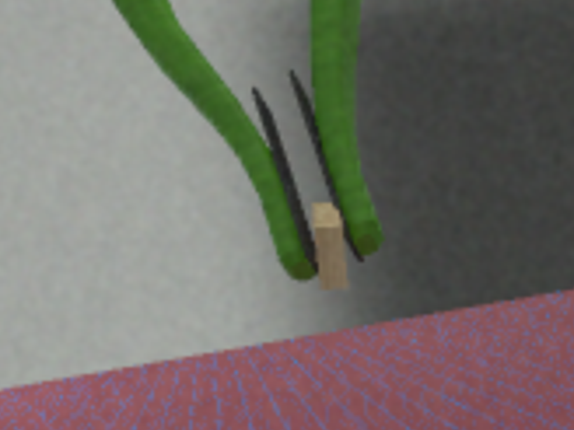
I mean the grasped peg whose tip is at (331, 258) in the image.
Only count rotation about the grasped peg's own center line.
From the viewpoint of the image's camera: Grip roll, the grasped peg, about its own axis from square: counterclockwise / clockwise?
Clockwise
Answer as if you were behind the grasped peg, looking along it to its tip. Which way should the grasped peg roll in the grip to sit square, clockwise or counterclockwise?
Clockwise
